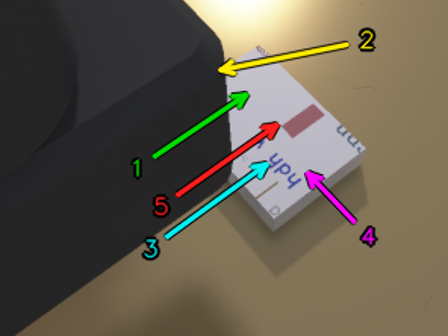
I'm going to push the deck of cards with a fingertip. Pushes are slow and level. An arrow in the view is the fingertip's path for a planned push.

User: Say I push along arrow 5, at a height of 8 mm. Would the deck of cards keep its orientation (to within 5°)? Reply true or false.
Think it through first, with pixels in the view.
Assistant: The push goes from (177, 194) to (276, 125).
In the view, it goes mostly right.
The center of mass is at (266, 133).
The push's line passes through the center of mass.
Pushing right, through the center of mass, slides it with almost no turn.
Answer: true
